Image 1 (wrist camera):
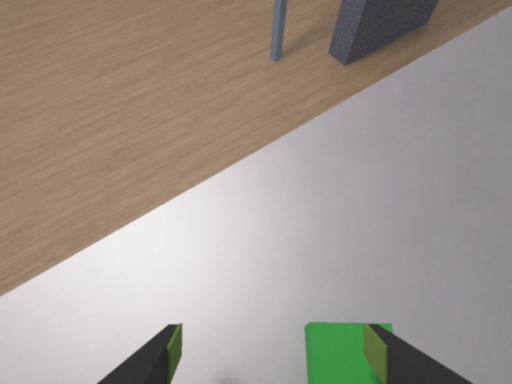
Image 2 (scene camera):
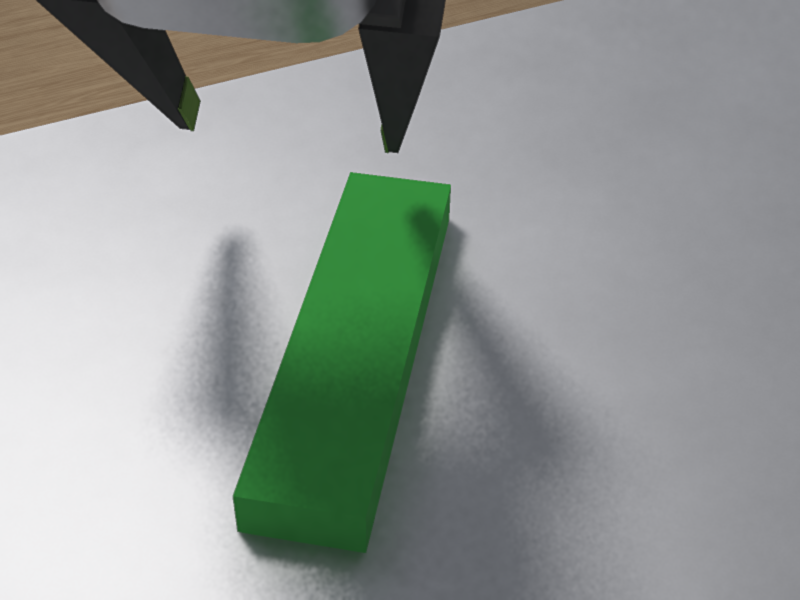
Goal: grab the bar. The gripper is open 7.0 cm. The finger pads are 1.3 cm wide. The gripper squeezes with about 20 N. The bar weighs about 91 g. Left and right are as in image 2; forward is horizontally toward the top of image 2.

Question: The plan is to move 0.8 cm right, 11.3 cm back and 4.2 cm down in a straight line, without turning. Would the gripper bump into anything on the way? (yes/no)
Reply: yes
